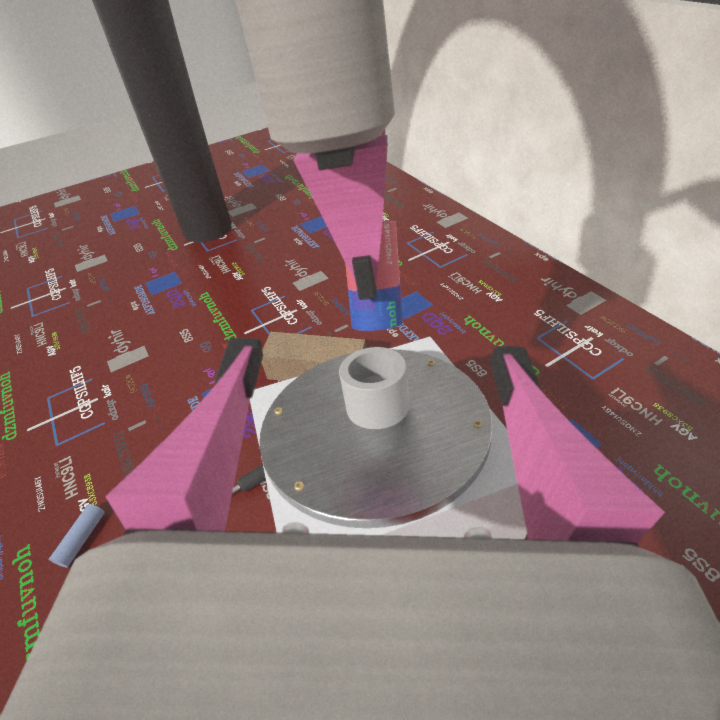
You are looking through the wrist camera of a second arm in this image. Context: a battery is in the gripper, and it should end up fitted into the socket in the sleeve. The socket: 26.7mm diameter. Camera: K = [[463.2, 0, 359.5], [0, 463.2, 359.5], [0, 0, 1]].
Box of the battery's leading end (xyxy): [352, 320, 402, 331]
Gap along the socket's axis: 26.6 mm
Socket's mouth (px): (372, 367)
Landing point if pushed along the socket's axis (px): (382, 366)
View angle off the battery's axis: 78°

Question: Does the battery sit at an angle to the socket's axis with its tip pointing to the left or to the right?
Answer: Left

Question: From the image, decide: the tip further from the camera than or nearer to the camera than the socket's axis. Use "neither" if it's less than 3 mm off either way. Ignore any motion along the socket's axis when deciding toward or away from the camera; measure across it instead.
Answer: neither
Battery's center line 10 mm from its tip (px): (375, 305)
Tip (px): (377, 325)

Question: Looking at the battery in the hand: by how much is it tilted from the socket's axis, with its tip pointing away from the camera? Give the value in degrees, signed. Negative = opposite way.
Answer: -22
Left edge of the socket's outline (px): (348, 370)
